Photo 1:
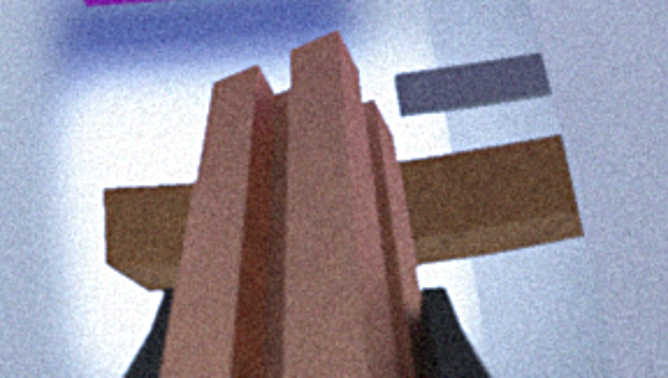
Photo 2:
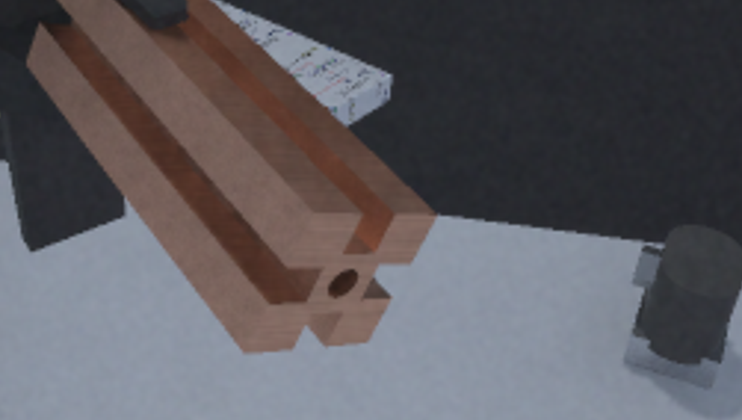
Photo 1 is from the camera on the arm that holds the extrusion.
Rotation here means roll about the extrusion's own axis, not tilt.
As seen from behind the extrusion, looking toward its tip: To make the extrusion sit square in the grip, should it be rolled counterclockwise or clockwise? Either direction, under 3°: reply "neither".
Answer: clockwise
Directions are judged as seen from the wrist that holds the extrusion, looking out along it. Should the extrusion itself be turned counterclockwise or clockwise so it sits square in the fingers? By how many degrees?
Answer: 26° clockwise
